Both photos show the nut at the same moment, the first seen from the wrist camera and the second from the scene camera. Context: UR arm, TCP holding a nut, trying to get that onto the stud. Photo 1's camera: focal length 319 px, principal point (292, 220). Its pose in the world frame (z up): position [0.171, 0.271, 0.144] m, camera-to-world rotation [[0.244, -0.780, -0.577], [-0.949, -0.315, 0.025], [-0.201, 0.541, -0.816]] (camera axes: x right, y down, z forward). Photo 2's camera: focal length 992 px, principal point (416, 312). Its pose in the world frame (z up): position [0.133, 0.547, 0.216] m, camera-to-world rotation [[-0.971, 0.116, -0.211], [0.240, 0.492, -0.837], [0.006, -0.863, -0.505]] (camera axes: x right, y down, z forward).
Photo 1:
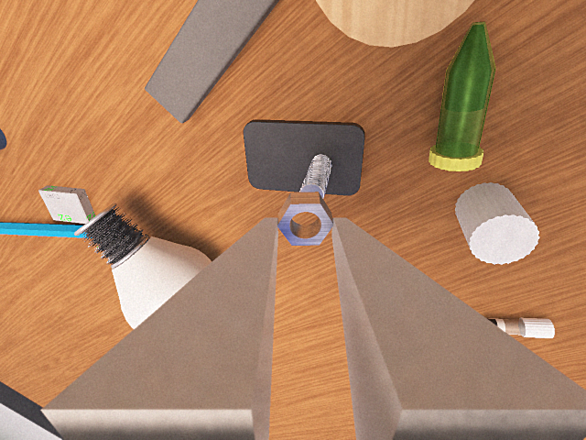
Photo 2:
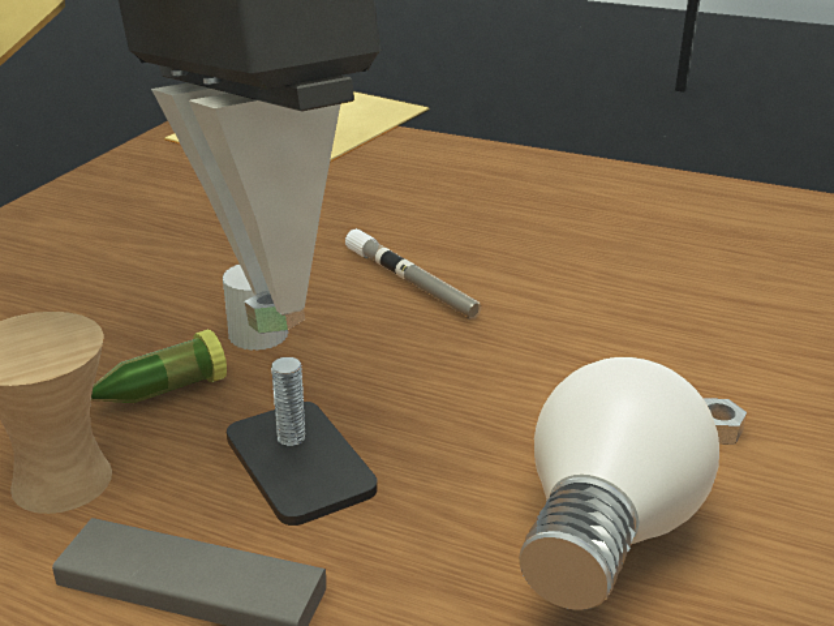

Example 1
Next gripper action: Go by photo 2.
Tilt the nut's rear end 5 degrees right and 10 degrees towards the camera, pivoting on its leading end. Move the nut 2.0 mm right and 0.7 mm away from the camera. Then slide it straight on.
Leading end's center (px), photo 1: (304, 212)
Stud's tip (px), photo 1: (311, 194)
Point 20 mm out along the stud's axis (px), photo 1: (302, 222)
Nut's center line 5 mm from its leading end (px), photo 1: (305, 219)
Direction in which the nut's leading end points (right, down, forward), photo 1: [0.00, -0.53, 0.85]
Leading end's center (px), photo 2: (277, 323)
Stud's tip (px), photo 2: (286, 364)
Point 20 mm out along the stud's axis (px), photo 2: (282, 312)
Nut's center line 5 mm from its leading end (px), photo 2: (274, 308)
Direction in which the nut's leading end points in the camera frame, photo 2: [0.11, 0.93, 0.35]
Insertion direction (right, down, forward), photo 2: [-0.01, 0.86, 0.51]
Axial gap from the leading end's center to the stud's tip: 16.6 mm
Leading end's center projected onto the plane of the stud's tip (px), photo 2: (280, 366)
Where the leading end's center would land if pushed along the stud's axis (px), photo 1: (312, 190)

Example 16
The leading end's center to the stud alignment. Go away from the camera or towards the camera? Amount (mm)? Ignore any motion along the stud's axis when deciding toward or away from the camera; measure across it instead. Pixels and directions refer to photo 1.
2.0 mm away

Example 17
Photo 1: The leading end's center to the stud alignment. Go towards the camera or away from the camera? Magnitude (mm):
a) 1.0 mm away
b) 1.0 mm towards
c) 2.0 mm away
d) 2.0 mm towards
c

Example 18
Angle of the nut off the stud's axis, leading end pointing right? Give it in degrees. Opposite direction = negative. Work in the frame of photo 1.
-11

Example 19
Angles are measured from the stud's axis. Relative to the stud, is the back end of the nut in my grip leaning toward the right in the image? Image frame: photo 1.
Yes
